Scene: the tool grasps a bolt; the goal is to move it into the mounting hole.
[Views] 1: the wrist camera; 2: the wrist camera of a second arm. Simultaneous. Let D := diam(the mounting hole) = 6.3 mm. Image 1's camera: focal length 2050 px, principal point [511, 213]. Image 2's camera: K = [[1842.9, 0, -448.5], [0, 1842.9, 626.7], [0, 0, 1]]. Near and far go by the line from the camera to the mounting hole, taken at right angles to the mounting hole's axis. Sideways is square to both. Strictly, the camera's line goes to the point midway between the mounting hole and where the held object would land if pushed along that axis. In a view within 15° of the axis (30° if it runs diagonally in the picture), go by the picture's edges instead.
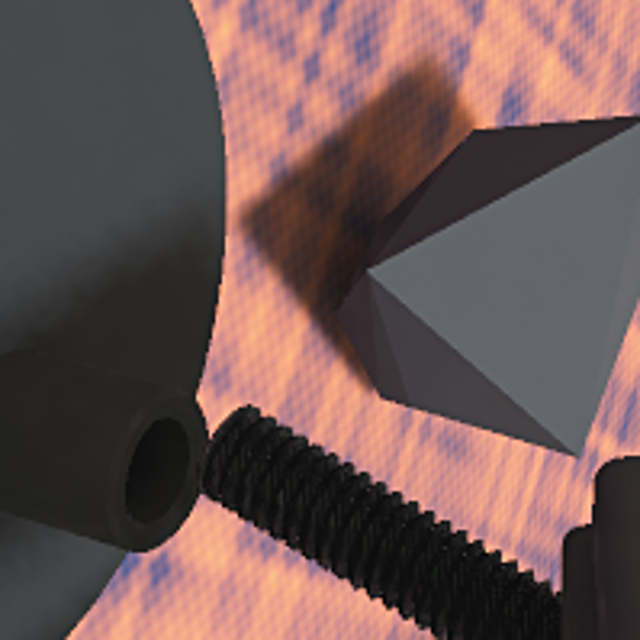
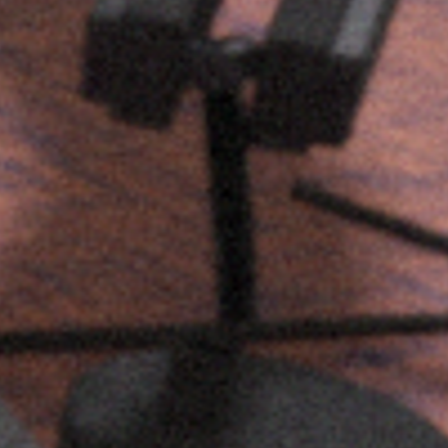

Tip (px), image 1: [224, 447]
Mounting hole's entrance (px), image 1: [164, 472]
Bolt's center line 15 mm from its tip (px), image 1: [443, 580]
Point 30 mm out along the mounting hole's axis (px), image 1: [631, 607]
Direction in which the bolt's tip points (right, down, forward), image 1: [-0.84, -0.45, 0.29]
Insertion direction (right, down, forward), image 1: [-0.88, -0.18, 0.43]
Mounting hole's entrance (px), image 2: [211, 346]
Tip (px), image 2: [239, 321]
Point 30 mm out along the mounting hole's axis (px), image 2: [267, 133]
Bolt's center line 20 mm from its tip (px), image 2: [229, 177]
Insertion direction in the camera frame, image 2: [-0.05, 0.84, 0.54]
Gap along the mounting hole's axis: 4.4 mm
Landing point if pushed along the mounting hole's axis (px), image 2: [231, 351]
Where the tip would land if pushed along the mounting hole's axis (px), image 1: [161, 430]
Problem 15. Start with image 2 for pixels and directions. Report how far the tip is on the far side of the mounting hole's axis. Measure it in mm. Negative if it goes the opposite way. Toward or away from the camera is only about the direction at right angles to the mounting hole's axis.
-0.3
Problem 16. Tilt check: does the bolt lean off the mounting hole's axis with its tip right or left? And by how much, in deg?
17.5 deg right
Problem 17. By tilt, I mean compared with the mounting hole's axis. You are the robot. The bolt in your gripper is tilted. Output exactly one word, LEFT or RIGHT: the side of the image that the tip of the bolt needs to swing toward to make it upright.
LEFT
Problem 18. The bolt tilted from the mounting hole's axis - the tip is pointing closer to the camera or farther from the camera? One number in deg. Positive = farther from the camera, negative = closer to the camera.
-1.5
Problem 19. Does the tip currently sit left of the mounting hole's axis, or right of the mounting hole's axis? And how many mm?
2.7 mm right
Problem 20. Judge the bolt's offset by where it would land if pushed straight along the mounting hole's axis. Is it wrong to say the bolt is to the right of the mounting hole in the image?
No
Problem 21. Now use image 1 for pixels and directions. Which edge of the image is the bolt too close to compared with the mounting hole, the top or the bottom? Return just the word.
top
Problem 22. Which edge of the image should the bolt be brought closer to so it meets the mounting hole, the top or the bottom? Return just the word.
bottom
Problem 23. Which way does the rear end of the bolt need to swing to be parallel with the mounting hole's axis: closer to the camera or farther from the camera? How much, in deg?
10.4 deg closer
